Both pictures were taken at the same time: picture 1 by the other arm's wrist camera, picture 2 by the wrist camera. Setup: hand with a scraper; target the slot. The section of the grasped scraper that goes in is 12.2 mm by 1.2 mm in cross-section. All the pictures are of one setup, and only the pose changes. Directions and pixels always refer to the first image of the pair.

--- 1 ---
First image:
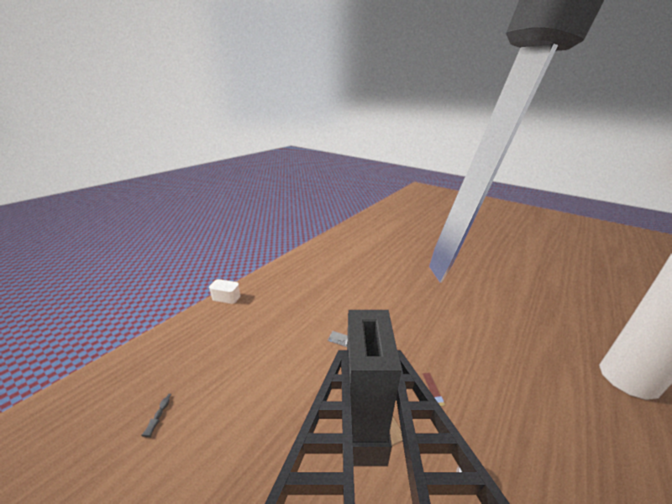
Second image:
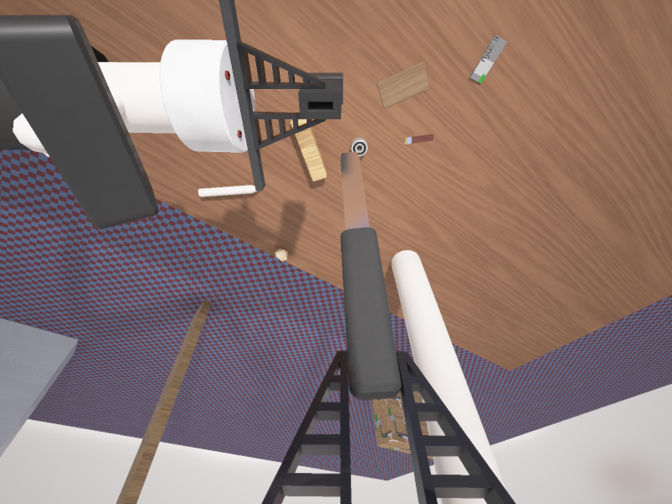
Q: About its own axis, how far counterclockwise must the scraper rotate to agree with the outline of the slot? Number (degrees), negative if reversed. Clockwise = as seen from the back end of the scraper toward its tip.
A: -7
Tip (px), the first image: [435, 274]
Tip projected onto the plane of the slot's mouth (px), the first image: [429, 300]
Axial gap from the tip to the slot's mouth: 12.9 mm

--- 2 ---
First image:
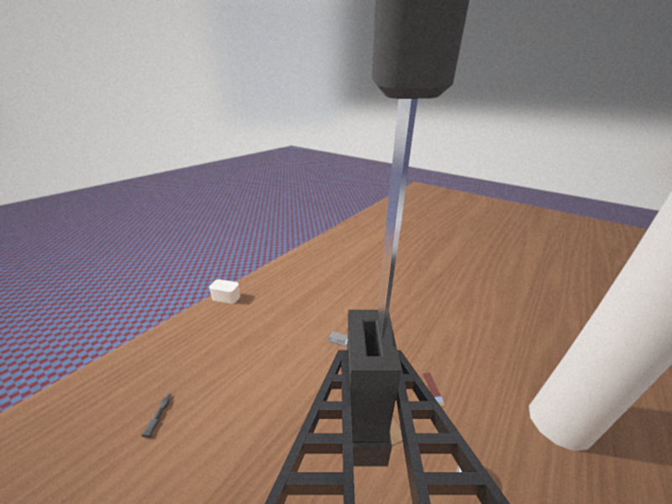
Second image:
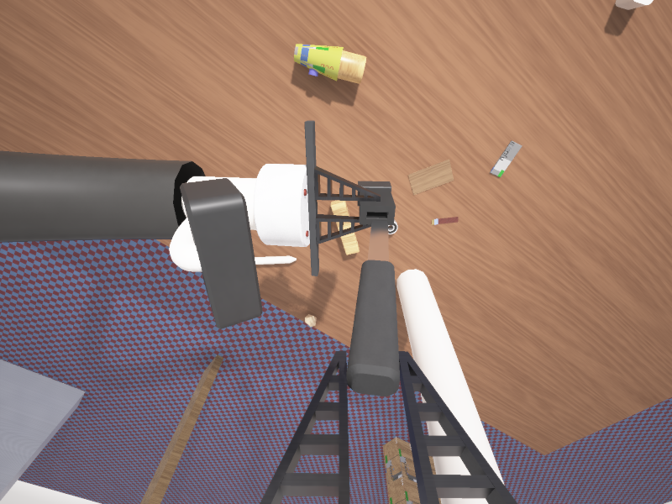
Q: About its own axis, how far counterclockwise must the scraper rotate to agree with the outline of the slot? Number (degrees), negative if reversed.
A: 0
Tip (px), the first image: [380, 325]
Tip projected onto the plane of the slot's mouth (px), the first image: [380, 331]
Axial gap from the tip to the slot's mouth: 3.2 mm

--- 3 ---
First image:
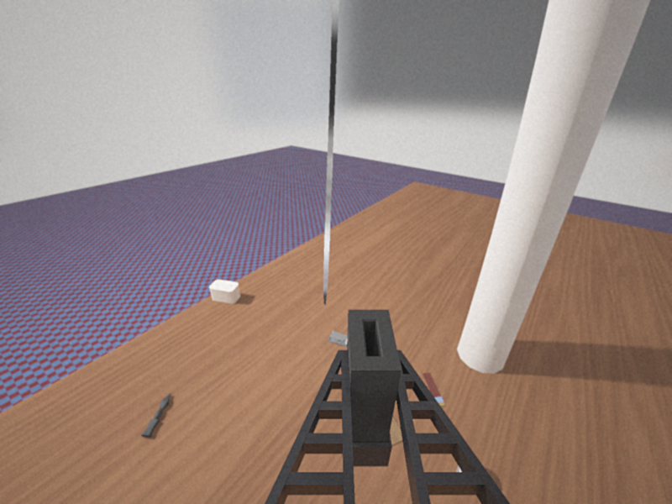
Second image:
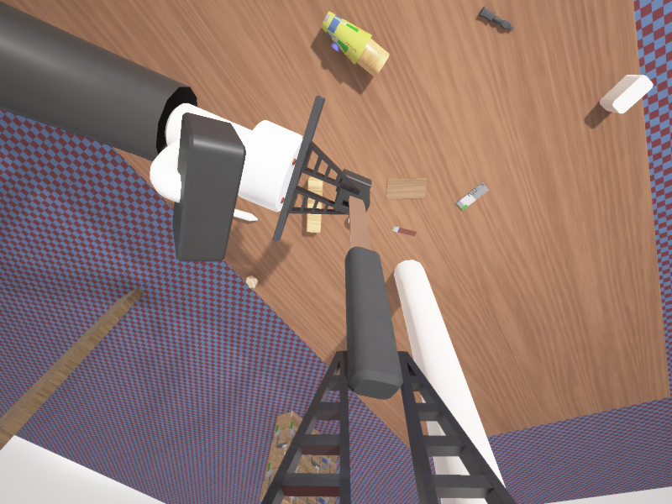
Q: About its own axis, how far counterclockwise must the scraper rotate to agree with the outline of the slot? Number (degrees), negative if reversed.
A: -1
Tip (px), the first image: [325, 294]
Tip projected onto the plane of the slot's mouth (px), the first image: [326, 340]
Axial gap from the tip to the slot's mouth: 20.8 mm
